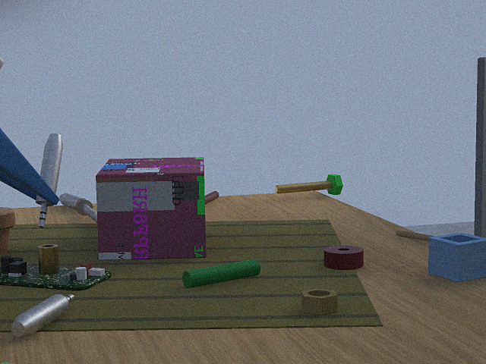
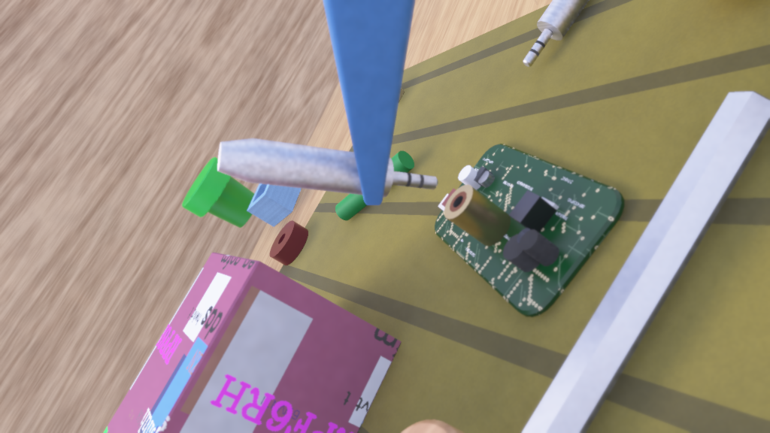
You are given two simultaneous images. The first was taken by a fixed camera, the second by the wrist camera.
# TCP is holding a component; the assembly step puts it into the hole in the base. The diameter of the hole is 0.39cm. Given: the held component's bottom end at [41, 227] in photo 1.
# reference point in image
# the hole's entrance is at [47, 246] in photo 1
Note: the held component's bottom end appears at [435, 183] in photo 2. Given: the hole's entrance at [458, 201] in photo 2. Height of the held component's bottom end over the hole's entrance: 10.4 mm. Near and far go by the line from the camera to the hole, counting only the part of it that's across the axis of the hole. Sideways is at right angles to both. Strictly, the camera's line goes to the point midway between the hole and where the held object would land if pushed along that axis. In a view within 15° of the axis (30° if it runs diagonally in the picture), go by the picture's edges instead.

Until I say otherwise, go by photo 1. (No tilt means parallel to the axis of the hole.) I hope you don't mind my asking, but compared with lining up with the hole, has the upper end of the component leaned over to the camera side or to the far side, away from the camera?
Far side
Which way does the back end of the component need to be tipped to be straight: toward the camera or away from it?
The back end needs to be tipped toward the camera.
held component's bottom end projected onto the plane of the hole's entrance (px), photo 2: [464, 204]
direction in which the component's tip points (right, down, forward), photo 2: [0.93, 0.09, 0.35]
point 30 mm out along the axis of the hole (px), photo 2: [373, 139]
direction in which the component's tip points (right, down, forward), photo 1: [-0.09, 0.95, -0.30]
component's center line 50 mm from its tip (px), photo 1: [54, 143]
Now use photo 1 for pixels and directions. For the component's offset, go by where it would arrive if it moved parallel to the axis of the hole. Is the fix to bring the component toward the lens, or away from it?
Toward the lens, 1.5 mm.
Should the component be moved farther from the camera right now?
No
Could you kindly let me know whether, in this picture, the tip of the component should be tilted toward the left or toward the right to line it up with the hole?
The tip should be tilted toward the right.
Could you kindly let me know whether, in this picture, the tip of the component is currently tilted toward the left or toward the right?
The tip is tilted toward the left.
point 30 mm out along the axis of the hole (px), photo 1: [45, 192]
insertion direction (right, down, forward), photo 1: [0.02, 0.99, 0.14]
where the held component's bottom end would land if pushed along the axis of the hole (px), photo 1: [42, 245]
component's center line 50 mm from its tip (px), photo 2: [241, 159]
